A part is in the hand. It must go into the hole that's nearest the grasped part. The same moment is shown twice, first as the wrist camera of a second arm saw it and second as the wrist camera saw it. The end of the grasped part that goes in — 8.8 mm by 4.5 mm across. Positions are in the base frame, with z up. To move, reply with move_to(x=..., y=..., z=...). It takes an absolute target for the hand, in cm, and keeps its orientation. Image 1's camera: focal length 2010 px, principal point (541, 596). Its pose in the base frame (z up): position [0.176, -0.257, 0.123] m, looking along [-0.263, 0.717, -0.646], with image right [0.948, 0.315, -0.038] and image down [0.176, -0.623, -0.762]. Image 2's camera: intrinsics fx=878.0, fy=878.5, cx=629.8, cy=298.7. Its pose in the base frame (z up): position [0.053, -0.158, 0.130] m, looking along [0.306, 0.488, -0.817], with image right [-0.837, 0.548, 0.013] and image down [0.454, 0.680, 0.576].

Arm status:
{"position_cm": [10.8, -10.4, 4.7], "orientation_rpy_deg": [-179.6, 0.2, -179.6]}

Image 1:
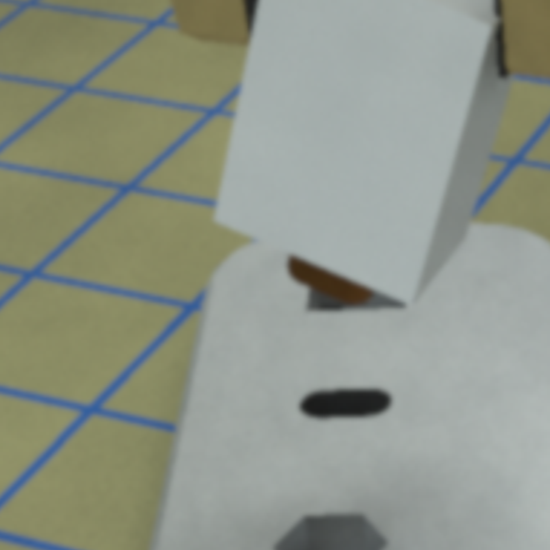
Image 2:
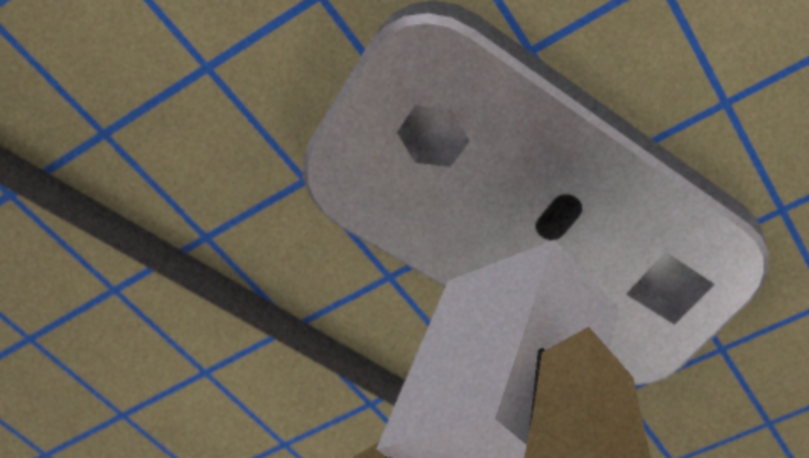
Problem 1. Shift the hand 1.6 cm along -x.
move_to(x=9.2, y=-10.4, z=4.7)
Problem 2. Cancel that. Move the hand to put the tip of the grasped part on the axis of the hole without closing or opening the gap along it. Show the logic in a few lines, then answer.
Now at [10.8, -10.4, 4.7]
Move by [-0.1, 0.2, 0.0]
x: 10.8 - 0.1 = 10.7
y: -10.4 + 0.2 = -10.2
z: 4.7 + 0.0 = 4.7
Answer: move_to(x=10.7, y=-10.2, z=4.7)
